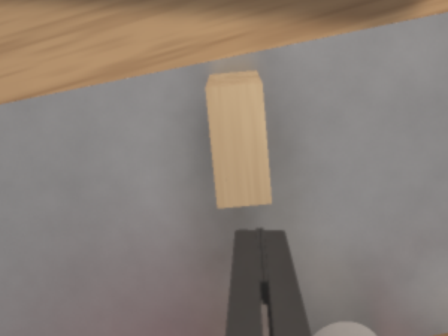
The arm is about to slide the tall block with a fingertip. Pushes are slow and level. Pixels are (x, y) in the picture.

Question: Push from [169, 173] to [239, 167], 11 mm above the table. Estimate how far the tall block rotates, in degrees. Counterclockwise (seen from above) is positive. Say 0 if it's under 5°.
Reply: 29
